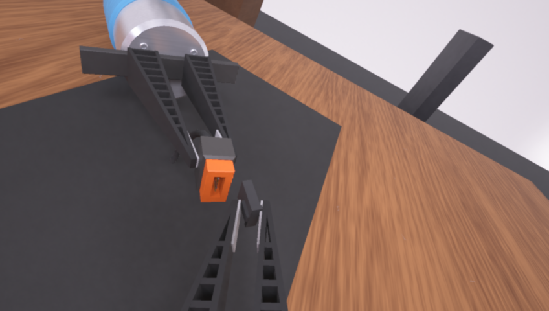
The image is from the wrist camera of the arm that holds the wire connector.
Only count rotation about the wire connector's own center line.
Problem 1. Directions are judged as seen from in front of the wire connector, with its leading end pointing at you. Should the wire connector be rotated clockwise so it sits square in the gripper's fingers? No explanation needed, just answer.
Yes
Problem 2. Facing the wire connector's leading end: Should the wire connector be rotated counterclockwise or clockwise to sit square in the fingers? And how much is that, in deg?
16° clockwise
